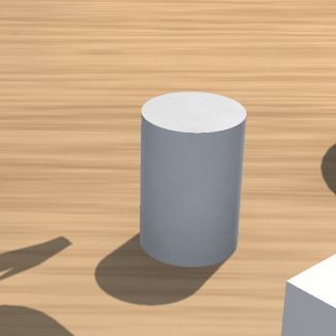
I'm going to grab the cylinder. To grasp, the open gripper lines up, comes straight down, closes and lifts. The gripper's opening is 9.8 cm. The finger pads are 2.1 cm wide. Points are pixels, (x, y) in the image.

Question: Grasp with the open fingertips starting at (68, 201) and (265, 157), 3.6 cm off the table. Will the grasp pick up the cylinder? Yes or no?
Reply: Yes
